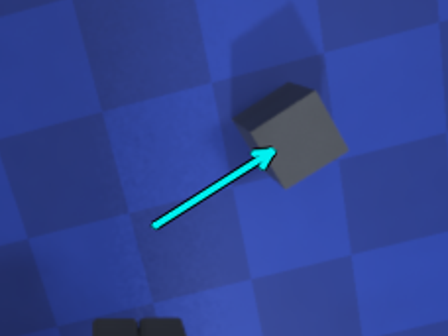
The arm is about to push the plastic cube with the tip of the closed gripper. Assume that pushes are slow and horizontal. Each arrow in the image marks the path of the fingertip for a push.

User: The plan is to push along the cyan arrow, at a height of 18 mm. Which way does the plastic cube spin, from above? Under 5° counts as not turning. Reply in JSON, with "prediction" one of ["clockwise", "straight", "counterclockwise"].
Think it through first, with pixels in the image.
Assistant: The push goes from (155, 225) to (271, 151).
In the image, it goes mostly right.
The center of mass is at (287, 133). Projected to the push's height, it's at (294, 138).
The push's line passes through the center of mass.
Pushing right, through the center of mass, slides it with almost no turn.
Answer: {"prediction": "straight"}
